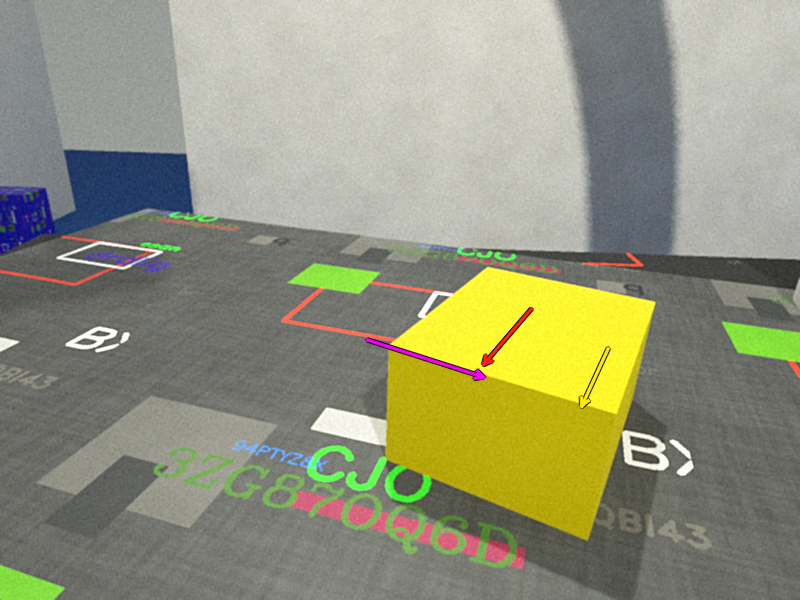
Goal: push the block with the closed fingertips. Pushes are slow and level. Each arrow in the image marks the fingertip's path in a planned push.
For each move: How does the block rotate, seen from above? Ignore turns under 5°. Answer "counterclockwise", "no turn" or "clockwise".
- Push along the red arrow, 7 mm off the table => counterclockwise
